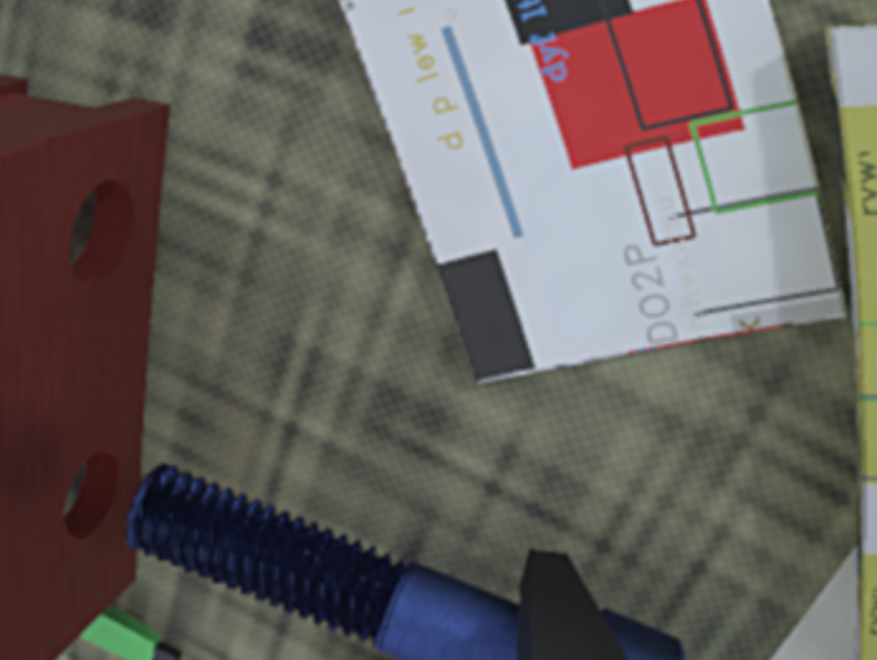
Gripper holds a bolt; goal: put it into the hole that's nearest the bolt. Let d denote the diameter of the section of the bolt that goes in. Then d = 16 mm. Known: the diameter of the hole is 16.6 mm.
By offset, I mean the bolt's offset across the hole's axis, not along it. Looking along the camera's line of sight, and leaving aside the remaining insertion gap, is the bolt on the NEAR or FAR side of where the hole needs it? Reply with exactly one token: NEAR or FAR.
NEAR

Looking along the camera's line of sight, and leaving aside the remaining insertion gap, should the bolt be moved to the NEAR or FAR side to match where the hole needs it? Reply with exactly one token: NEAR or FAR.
FAR

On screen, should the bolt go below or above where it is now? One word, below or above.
below

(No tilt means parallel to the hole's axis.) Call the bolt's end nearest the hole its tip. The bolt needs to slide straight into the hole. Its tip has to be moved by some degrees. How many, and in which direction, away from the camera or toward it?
5.4 degrees, away from the camera.
